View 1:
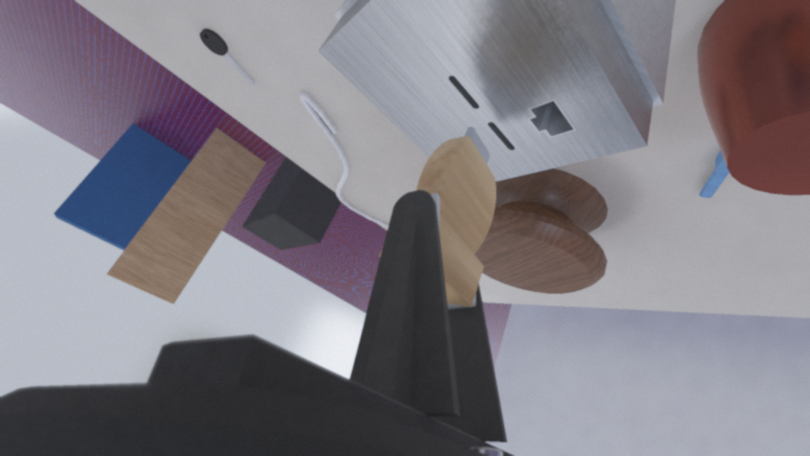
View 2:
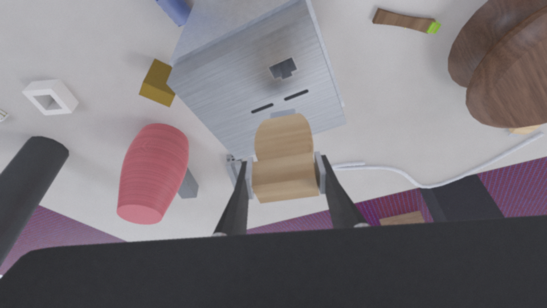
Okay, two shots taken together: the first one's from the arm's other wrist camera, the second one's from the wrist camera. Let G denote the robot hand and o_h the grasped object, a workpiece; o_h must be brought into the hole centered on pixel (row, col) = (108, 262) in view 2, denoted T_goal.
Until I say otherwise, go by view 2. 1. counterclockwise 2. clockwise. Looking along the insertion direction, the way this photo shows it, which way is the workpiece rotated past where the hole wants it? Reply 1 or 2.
2
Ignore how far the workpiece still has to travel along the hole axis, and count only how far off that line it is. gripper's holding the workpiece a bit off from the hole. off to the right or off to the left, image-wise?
to the right
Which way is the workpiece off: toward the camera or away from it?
Toward the camera, 5.1 mm.
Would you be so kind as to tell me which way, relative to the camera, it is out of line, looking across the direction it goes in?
Toward the camera
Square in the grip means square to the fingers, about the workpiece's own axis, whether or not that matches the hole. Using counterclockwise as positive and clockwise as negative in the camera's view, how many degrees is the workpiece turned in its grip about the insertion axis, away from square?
+9.5°
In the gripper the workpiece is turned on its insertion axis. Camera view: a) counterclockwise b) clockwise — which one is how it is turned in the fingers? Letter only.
a
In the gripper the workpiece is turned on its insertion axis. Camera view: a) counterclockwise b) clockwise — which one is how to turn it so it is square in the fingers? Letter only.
b
